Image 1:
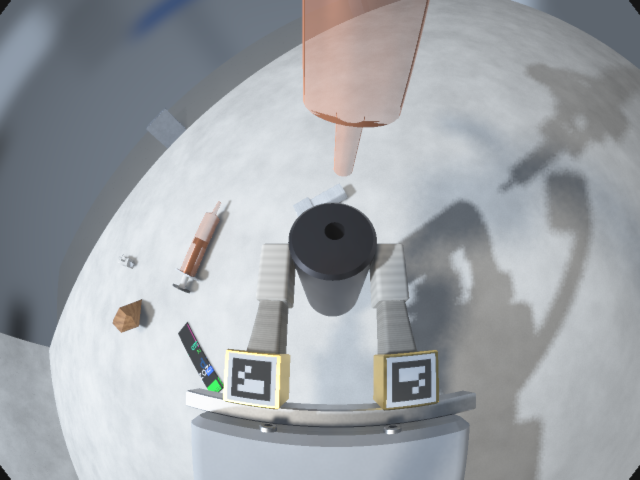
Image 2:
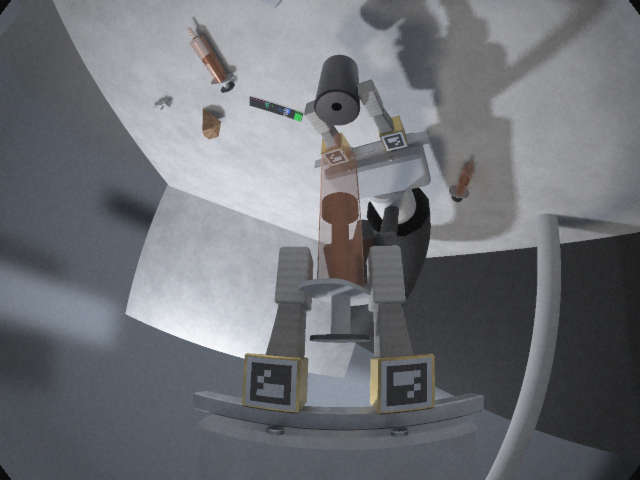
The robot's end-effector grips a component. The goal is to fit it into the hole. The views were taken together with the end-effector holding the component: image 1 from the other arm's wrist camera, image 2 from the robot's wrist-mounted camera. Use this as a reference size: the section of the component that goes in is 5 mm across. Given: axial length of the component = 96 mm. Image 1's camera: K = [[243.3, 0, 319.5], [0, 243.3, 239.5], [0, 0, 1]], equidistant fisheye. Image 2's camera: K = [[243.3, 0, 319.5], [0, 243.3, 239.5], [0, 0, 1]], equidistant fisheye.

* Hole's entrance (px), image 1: (334, 230)
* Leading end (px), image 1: (343, 169)
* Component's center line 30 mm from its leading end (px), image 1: (362, 25)
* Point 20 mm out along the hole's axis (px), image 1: (335, 188)
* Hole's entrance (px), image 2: (336, 106)
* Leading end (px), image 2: (338, 136)
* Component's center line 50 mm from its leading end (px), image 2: (340, 217)
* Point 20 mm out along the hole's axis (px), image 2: (334, 126)
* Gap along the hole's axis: 2.7 cm
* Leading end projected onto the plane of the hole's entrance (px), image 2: (340, 107)
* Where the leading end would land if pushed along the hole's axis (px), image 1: (340, 234)
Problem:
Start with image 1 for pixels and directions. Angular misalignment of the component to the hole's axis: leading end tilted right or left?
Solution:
Left
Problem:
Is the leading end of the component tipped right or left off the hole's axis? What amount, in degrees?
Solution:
Left, 4.3 degrees
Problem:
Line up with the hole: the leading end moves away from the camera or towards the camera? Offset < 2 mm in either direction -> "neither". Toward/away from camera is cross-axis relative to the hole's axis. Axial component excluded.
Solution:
neither
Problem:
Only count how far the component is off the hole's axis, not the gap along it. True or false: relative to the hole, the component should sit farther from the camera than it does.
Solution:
True
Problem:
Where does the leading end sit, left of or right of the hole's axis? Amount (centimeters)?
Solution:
Right, 0.2 cm
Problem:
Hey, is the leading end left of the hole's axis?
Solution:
No
